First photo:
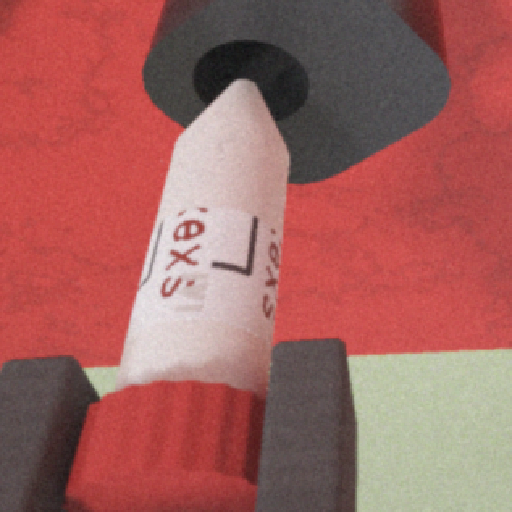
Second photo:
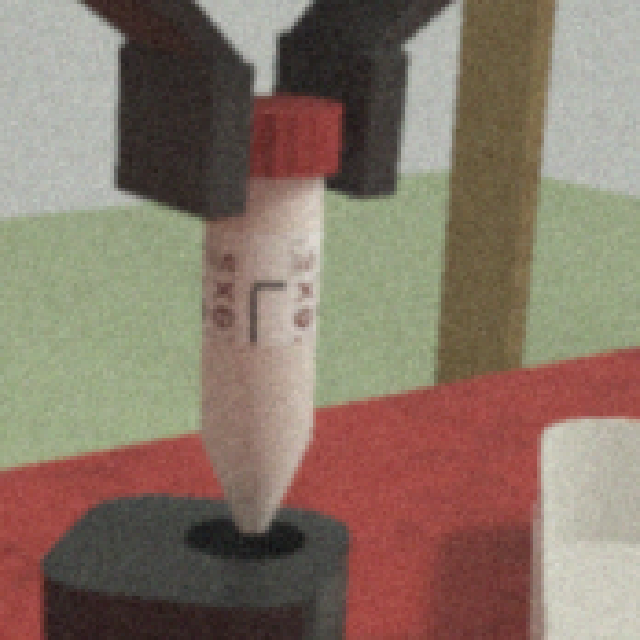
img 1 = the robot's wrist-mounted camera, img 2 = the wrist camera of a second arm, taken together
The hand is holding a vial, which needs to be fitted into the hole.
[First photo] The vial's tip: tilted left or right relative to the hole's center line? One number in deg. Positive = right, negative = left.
0.0
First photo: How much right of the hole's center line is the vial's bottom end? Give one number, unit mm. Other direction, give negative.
-1.1
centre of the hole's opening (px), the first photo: (251, 84)
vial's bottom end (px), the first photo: (244, 88)
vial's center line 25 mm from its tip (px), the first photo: (224, 206)
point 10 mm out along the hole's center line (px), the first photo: (245, 126)
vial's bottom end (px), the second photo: (252, 529)
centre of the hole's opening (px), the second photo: (245, 538)
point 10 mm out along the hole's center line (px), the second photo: (247, 477)
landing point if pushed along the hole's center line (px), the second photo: (251, 537)
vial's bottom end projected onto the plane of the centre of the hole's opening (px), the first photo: (245, 83)
